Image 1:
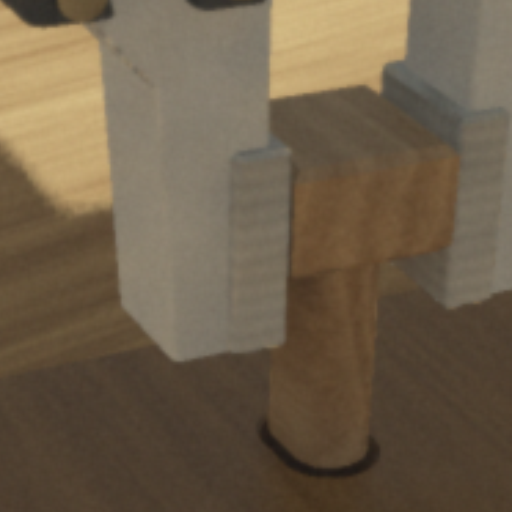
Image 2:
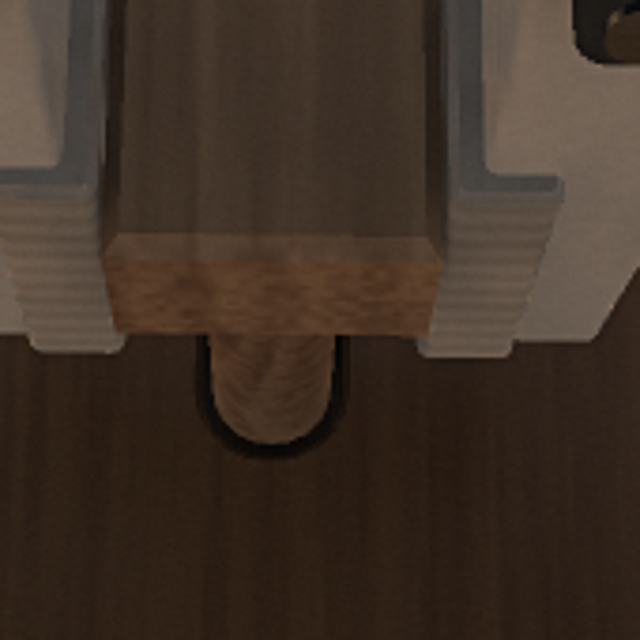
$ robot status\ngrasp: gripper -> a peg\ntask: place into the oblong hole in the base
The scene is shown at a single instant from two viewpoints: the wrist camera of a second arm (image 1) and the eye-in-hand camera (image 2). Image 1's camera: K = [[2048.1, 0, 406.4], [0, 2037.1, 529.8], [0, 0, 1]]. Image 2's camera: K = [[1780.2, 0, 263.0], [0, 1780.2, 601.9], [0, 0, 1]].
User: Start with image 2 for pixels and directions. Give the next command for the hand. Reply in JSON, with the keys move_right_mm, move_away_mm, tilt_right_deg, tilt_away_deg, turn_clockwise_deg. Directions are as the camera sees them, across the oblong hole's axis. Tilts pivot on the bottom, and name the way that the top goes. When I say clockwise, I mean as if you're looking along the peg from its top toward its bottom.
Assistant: {"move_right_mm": 0.0, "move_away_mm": 0.2, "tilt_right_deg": 0, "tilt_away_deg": 0, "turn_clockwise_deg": 0}
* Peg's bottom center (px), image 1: (317, 437)
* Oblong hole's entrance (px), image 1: (317, 439)
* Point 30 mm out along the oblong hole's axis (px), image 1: (330, 190)
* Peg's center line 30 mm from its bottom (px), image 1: (330, 187)
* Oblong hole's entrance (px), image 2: (272, 360)
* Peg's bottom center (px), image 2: (272, 361)
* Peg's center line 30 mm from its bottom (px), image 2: (273, 160)
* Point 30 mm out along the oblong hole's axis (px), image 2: (275, 159)
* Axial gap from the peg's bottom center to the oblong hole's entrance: 0.2 mm
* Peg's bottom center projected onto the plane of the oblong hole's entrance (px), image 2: (272, 362)
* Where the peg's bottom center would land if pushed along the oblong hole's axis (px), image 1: (317, 439)
